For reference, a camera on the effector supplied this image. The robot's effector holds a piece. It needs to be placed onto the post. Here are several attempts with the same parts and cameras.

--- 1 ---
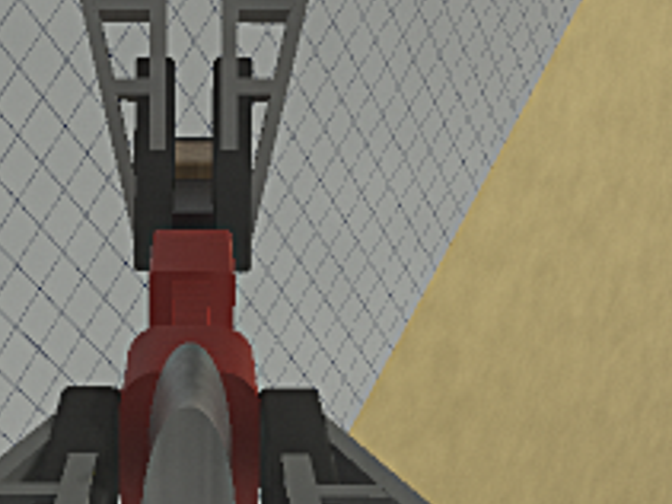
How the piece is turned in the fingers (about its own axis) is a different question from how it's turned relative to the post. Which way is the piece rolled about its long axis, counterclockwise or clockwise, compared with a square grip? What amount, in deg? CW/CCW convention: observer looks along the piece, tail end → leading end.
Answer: 0°
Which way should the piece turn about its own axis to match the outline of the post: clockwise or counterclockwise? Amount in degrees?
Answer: 0°
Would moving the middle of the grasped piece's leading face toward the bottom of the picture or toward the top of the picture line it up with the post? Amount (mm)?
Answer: 0.0 mm
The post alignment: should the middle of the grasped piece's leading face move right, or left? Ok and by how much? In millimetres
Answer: 0.0 mm
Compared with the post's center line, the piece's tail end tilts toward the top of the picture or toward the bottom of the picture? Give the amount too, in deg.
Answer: 0°
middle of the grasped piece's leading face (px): (192, 288)
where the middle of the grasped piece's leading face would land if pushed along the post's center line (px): (192, 252)

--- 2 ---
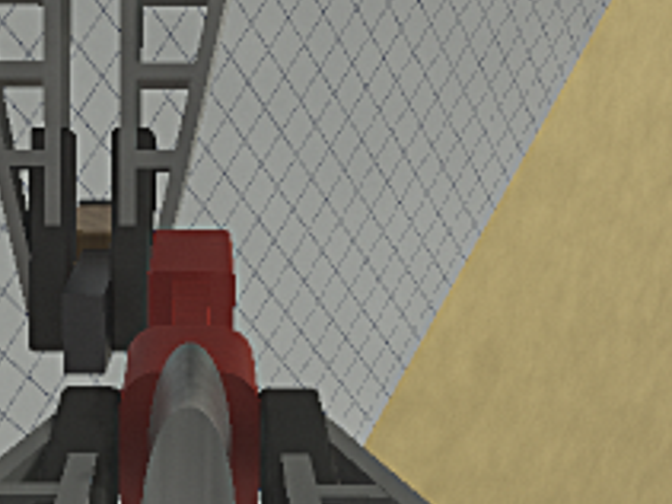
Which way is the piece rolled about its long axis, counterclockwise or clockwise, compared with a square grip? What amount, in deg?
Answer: 0°
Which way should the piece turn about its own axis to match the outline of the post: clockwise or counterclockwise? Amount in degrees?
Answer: 0°
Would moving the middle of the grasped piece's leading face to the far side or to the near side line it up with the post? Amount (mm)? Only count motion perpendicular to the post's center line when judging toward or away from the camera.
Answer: far side, 13.4 mm
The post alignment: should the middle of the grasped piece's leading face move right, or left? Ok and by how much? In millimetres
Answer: left, 13.5 mm
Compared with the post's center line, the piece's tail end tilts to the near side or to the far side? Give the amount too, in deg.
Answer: near side, 1°
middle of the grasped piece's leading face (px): (192, 288)
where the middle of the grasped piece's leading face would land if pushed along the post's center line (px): (194, 275)

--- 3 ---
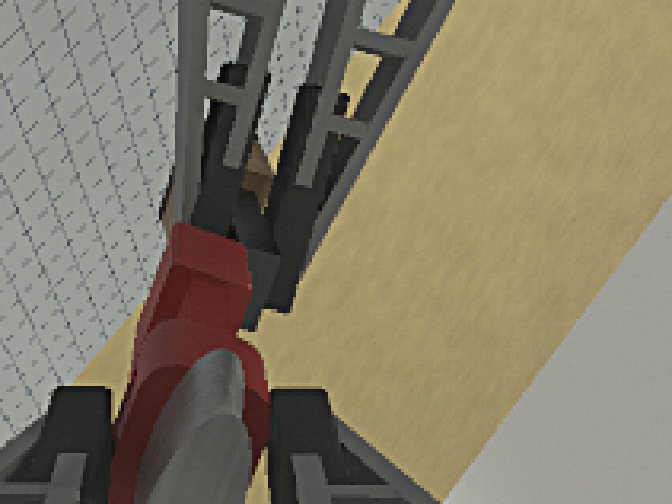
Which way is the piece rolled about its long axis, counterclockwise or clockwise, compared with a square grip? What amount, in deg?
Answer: clockwise, 20°
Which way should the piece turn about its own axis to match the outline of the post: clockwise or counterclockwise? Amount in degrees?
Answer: counterclockwise, 3°
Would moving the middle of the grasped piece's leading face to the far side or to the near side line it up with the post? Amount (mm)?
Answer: far side, 5.2 mm
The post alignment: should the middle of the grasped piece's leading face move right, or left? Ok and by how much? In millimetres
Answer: right, 7.9 mm
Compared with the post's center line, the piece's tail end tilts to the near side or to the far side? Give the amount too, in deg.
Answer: near side, 10°
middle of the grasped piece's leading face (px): (190, 288)
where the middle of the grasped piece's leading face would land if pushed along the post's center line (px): (187, 275)

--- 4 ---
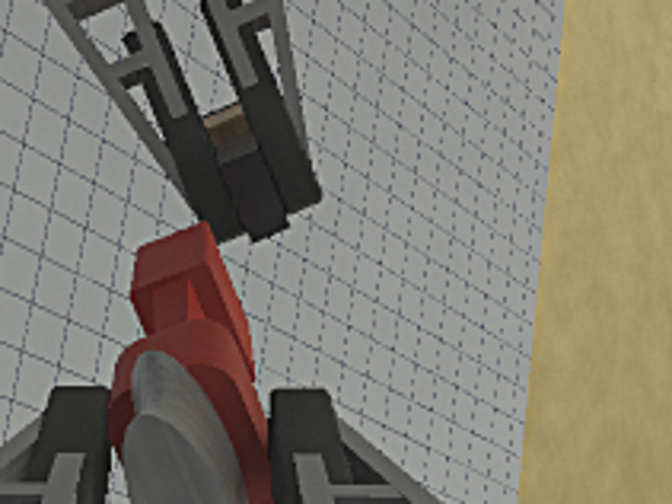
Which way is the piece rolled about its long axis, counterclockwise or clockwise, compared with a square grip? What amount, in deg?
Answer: counterclockwise, 22°
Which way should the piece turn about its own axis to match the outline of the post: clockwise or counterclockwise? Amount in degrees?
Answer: counterclockwise, 1°
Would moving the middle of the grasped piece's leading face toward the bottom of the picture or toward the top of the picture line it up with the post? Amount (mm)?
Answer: up, 12.1 mm
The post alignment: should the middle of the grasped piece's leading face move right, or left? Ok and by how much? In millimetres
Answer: right, 9.0 mm
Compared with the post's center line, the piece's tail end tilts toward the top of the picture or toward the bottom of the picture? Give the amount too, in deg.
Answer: down, 3°
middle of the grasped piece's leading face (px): (193, 288)
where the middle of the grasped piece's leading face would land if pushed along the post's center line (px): (193, 278)

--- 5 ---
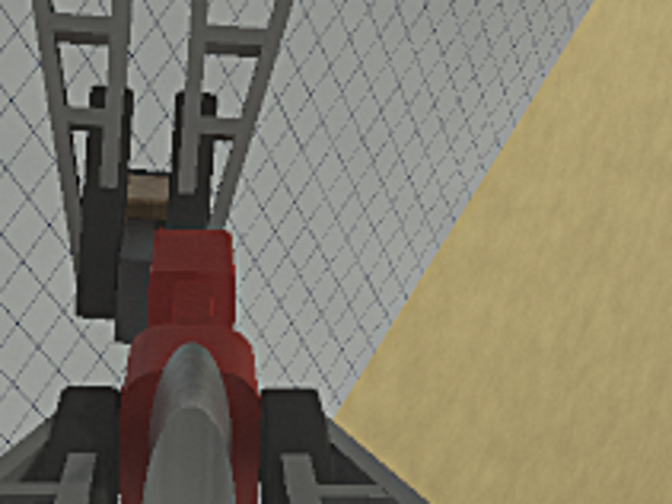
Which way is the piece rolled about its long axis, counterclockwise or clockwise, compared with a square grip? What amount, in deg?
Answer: clockwise, 1°
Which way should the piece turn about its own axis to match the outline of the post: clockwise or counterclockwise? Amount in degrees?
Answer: clockwise, 3°
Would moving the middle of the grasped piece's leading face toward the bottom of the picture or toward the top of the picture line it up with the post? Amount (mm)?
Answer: down, 2.4 mm
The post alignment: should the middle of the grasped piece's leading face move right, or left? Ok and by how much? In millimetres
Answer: left, 7.8 mm
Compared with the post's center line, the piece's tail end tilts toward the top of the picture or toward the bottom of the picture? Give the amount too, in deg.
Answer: 0°
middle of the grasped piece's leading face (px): (191, 288)
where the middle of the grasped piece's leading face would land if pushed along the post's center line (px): (191, 286)

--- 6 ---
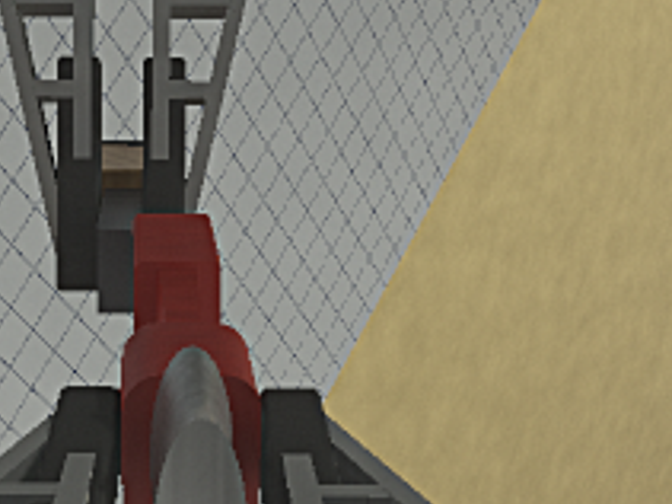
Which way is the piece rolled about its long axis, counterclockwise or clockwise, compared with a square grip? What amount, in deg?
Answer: 0°
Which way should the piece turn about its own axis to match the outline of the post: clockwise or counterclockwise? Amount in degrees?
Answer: 0°
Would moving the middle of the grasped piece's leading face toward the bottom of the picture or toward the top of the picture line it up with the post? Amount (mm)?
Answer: down, 0.2 mm
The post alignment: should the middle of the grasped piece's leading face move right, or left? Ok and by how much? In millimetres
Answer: left, 7.6 mm
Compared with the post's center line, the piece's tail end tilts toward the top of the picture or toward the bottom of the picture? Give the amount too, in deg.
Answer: down, 1°
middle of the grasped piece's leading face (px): (171, 272)
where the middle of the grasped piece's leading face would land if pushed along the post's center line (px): (171, 270)

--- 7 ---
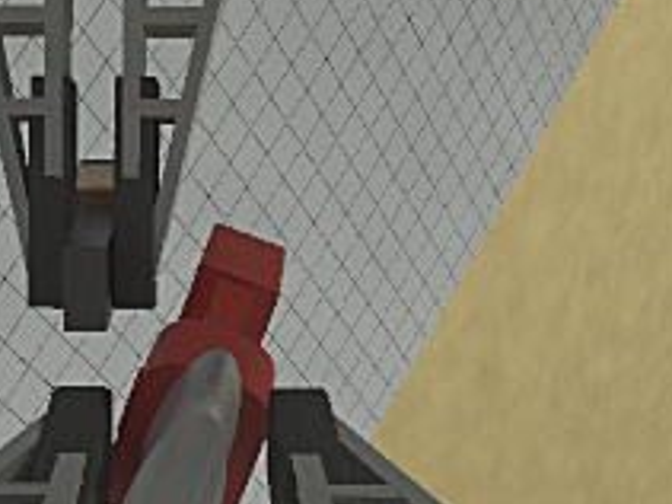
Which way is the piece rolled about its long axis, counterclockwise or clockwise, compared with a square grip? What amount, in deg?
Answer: clockwise, 20°
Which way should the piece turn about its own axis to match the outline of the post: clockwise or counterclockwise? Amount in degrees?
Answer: counterclockwise, 20°
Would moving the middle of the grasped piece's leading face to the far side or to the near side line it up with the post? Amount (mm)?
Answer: far side, 5.5 mm
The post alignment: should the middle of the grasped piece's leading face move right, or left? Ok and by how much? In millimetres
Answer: left, 20.3 mm
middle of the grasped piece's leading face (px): (230, 290)
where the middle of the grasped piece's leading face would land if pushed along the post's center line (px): (230, 289)
